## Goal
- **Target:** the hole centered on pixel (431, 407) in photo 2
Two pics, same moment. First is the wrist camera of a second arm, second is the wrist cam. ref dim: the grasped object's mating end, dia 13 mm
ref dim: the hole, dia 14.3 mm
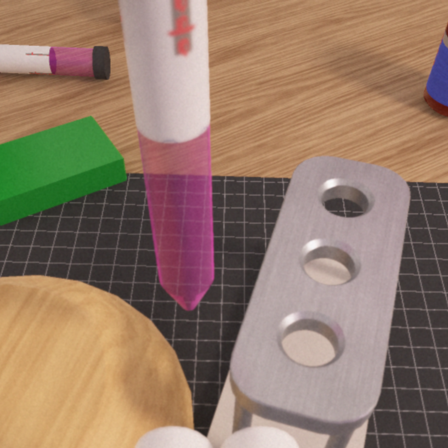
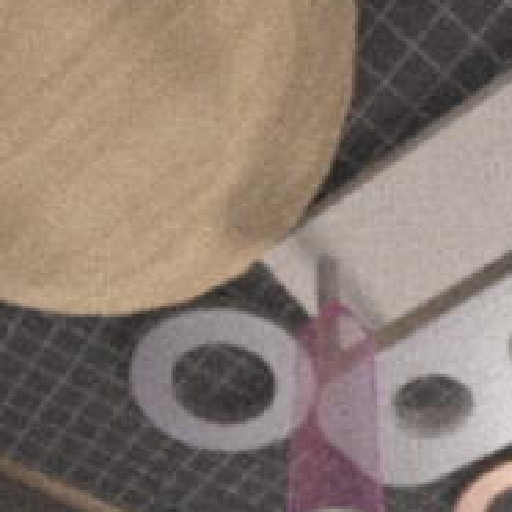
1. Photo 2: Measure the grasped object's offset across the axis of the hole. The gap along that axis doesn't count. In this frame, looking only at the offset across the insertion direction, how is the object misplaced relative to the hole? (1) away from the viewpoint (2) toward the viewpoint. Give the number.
2
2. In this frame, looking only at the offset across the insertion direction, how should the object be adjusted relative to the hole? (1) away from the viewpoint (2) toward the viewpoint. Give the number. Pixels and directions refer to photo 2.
1
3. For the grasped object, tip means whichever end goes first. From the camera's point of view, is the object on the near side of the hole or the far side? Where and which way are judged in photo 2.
The near side.
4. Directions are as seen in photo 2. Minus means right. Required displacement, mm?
-15.9 mm
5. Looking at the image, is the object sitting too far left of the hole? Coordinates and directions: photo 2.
Yes
